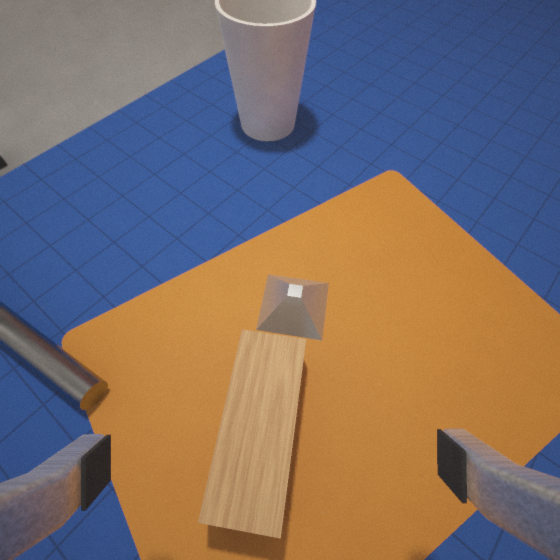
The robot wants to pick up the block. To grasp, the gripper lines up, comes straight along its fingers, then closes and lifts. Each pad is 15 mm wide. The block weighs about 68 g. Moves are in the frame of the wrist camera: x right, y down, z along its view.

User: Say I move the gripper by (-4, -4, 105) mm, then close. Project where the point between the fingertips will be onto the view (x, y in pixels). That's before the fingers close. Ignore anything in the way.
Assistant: (271, 366)

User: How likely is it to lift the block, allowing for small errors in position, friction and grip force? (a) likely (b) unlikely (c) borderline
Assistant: a

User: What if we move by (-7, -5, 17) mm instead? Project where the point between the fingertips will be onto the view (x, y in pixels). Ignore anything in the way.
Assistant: (256, 419)

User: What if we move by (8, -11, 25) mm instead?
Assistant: (296, 396)

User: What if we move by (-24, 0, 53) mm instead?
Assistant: (224, 400)

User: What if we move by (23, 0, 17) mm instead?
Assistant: (337, 432)

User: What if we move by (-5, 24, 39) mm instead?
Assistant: (264, 468)

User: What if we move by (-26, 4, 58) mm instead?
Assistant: (222, 406)

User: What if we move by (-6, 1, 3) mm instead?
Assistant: (255, 454)

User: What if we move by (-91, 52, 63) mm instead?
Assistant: (93, 499)
